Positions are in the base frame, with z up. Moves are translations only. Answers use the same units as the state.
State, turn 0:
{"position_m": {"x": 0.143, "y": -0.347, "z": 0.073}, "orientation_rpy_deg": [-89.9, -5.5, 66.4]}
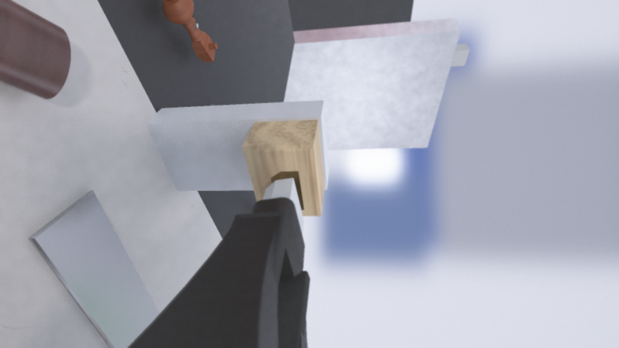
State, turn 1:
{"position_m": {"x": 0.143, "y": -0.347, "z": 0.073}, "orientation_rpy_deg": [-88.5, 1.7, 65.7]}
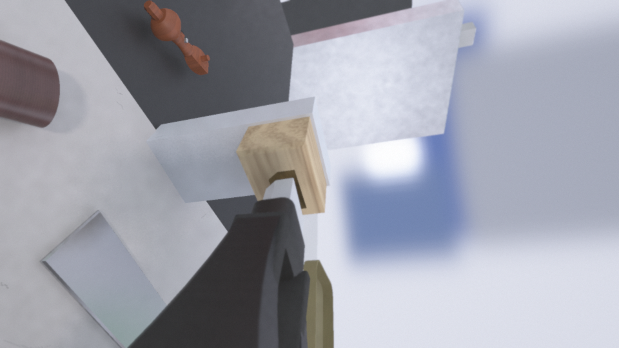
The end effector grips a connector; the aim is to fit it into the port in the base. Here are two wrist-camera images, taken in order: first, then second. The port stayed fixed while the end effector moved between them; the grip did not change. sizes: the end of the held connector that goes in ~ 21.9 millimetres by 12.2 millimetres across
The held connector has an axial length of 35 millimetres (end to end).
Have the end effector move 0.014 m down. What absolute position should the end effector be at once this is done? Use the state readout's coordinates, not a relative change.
{"x": 0.143, "y": -0.347, "z": 0.059}
